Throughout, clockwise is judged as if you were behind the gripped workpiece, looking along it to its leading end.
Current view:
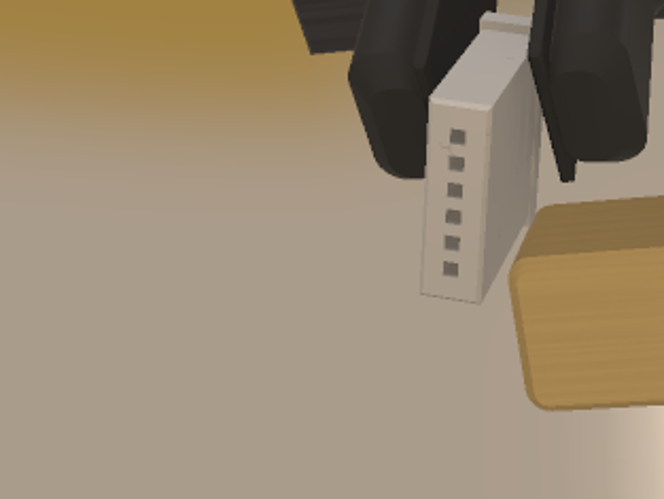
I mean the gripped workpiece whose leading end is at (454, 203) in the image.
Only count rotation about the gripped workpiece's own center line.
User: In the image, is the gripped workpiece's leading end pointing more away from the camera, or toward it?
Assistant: toward
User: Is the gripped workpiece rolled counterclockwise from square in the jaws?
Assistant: yes
